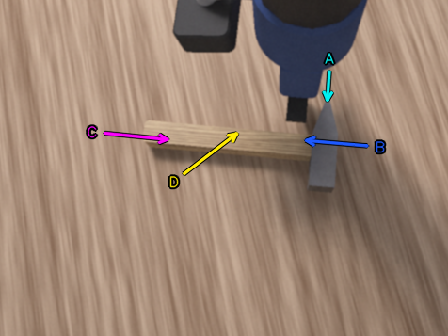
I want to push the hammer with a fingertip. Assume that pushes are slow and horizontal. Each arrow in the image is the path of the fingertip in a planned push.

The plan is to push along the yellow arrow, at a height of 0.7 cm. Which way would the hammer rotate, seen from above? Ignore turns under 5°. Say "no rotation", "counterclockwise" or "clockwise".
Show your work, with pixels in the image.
The push goes from [184, 173] to [236, 133].
In the image, it goes mostly right.
The center of mass is at [313, 150].
The push's line passes above the center of mass.
Pushing right, above the center of mass, turns it clockwise.
Answer: clockwise
